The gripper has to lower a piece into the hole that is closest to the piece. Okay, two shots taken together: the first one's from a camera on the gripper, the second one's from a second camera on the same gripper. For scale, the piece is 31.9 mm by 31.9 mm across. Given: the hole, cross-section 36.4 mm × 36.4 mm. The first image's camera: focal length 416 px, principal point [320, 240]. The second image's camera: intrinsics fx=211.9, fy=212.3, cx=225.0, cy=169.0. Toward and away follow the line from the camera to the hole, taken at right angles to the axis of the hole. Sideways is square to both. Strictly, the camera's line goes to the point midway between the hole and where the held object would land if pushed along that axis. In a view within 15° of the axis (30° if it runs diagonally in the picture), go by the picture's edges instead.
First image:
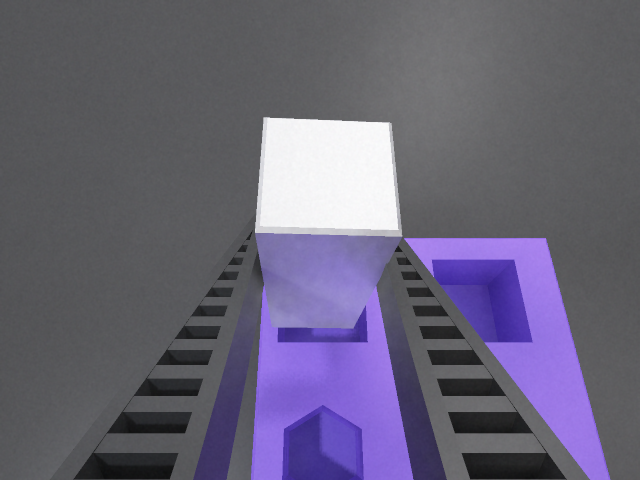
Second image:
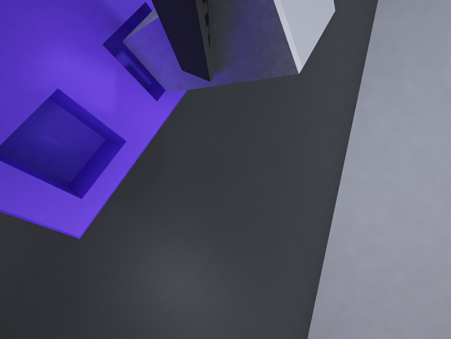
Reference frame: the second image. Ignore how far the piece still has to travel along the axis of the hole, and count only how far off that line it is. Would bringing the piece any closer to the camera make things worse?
No
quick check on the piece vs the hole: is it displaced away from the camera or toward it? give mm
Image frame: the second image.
away from the camera, 4.4 mm
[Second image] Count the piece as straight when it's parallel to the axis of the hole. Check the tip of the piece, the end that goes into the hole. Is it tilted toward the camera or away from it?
Away from it
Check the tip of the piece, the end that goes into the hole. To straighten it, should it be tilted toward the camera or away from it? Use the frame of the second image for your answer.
Toward the camera
